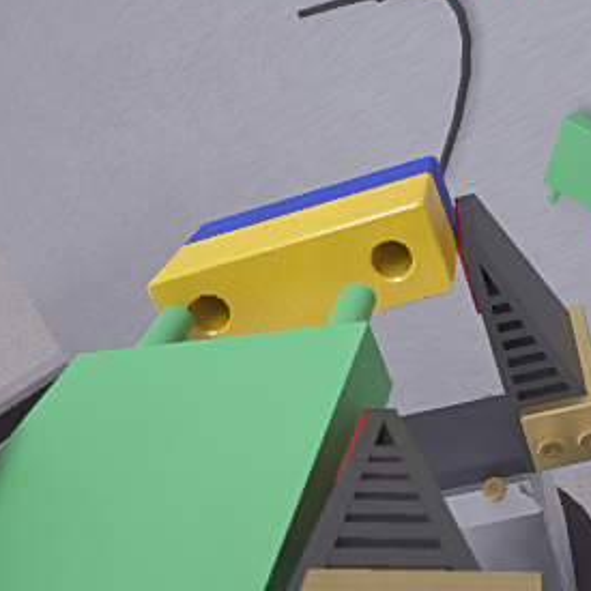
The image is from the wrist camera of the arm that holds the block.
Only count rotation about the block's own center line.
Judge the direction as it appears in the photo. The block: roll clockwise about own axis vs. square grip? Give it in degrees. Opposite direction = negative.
-15
